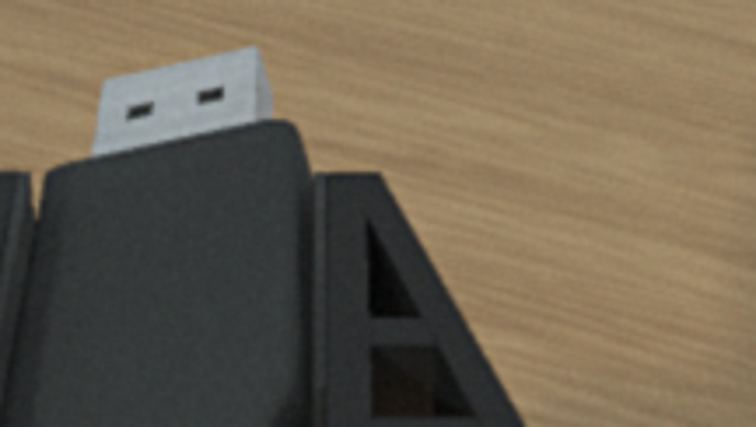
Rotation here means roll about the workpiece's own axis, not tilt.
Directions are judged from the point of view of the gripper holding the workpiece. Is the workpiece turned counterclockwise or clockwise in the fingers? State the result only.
Counterclockwise
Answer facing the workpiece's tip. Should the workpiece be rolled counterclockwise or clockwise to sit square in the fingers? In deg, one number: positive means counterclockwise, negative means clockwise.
14.7
